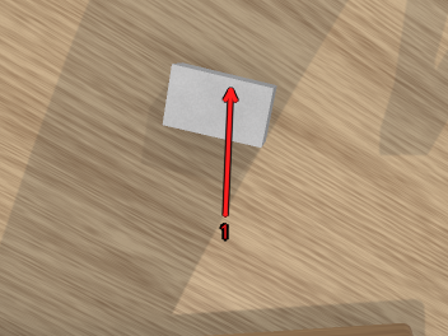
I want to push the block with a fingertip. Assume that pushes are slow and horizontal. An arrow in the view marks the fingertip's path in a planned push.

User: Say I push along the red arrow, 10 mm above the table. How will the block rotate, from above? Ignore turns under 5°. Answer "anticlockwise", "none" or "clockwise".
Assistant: anticlockwise
